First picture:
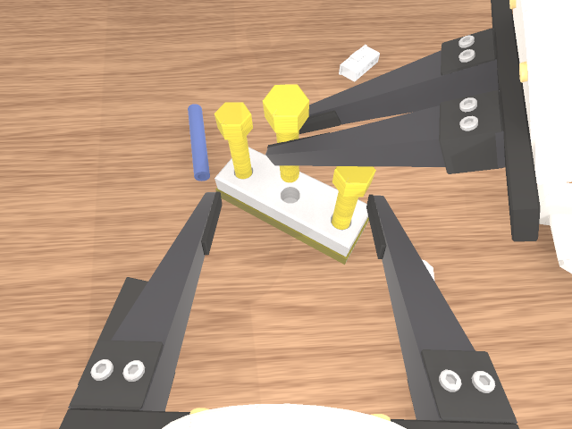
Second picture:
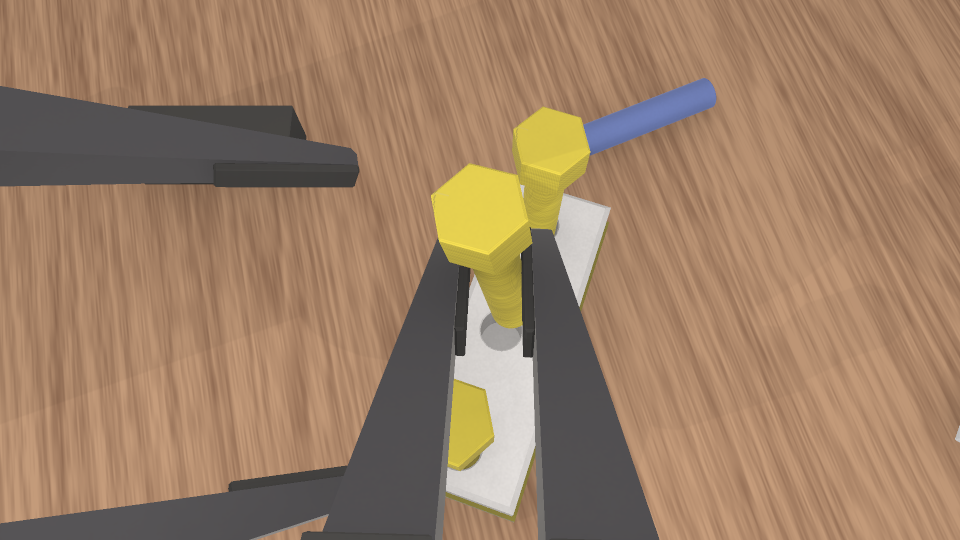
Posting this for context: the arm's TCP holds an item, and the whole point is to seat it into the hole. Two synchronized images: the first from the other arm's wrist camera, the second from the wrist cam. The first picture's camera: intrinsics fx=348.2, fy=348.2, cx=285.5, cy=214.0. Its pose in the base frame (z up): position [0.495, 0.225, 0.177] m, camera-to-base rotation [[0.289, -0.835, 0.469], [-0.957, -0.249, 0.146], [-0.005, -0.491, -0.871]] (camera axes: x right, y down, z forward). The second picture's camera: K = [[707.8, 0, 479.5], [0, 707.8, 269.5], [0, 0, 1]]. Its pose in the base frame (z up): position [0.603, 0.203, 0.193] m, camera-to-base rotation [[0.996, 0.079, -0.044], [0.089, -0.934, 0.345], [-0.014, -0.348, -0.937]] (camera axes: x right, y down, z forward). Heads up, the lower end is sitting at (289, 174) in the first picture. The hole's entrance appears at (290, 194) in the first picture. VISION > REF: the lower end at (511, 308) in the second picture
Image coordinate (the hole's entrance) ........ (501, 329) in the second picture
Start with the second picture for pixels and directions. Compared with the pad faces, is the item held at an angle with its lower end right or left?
right

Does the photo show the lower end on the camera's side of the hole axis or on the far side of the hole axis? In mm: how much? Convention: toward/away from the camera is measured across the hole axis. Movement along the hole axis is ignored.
1.0 mm to the far side

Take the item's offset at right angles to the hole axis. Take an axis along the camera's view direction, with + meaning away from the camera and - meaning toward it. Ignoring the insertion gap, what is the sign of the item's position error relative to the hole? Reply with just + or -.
+

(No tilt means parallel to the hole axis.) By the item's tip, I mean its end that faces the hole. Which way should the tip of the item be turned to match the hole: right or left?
Left

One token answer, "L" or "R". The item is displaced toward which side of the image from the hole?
R

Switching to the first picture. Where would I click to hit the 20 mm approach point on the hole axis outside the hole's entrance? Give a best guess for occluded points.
(290, 174)

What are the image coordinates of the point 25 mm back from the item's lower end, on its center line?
(288, 149)

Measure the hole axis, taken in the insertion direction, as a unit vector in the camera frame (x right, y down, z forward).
[0.01, 0.49, 0.87]

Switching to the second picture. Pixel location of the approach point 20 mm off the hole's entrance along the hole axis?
(502, 308)

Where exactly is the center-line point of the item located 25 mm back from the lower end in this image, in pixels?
(500, 274)

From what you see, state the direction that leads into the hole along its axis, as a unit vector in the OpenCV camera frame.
[0.01, 0.35, 0.94]

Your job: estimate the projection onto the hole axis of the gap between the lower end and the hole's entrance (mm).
16.6

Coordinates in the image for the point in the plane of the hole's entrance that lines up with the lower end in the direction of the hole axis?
(509, 326)

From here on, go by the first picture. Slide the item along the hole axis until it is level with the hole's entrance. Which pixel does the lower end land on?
(289, 191)
